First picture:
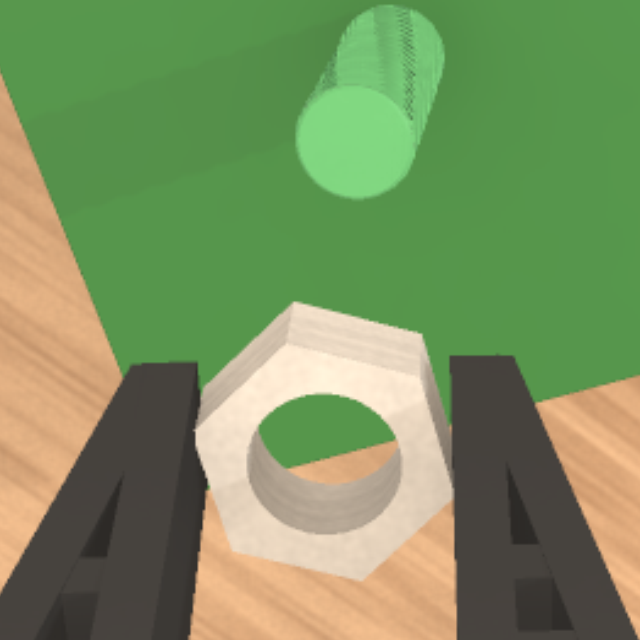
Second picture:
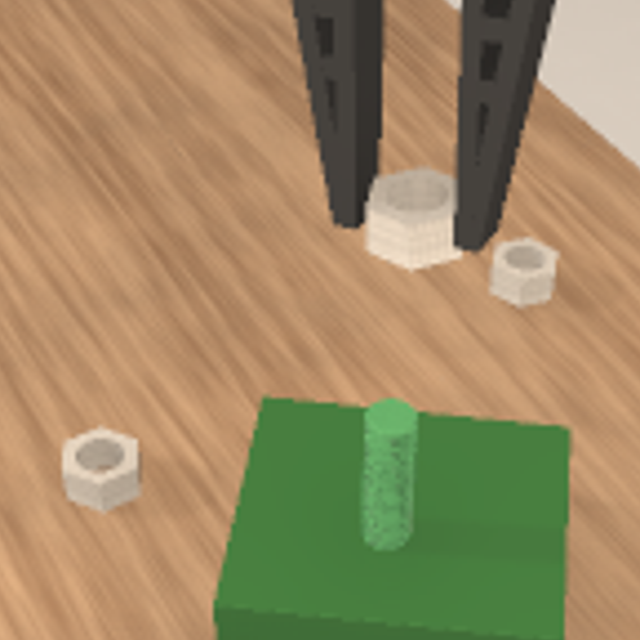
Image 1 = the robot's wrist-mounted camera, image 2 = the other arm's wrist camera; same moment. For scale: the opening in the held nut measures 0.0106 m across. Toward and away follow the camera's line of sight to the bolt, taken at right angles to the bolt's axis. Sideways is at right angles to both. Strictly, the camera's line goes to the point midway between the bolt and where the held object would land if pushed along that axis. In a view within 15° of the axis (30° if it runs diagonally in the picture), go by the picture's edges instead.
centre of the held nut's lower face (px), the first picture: [331, 416]
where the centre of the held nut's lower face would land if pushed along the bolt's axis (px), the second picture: [410, 373]
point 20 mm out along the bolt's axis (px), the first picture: [320, 218]
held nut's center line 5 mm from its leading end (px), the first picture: [327, 444]
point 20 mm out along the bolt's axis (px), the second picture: [396, 324]
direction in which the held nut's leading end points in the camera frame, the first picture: [-0.09, -0.39, 0.92]
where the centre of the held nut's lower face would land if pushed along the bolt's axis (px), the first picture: [375, 285]
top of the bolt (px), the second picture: [392, 415]
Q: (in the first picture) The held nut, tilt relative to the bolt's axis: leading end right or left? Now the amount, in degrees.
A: left, 4.3°
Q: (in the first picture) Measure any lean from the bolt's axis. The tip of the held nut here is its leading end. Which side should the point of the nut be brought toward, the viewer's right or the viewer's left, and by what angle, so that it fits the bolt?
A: The viewer's right, 4.3°
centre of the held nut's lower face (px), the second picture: [418, 241]
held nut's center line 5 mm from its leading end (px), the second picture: [417, 214]
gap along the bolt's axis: 28 mm
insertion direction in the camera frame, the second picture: [-0.05, 0.62, 0.78]
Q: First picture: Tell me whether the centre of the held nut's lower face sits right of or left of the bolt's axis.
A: right
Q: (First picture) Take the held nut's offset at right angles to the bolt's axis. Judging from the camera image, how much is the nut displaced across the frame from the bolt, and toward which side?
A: 6 mm toward the right
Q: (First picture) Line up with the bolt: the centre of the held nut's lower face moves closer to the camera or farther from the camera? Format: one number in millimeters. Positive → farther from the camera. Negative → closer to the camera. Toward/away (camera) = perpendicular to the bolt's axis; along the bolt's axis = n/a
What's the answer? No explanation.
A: -11
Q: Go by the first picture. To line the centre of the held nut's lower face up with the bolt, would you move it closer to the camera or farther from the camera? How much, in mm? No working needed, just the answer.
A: closer, 11 mm
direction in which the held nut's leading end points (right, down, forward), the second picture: [0.02, 0.65, 0.76]
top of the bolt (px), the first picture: [354, 143]
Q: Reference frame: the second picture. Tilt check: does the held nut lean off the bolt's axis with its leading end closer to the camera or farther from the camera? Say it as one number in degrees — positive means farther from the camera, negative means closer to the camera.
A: -1.9
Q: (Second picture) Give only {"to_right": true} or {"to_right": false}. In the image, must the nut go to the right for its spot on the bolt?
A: {"to_right": false}
